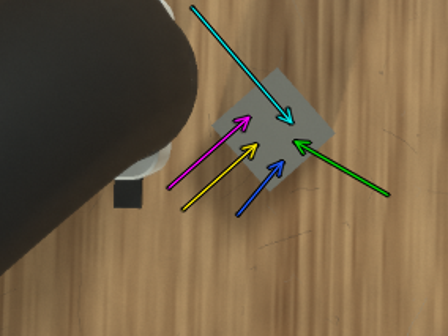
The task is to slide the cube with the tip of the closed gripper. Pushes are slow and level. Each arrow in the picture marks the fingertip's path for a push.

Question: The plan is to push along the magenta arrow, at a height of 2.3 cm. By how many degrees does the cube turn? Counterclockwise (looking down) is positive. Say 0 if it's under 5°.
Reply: -32
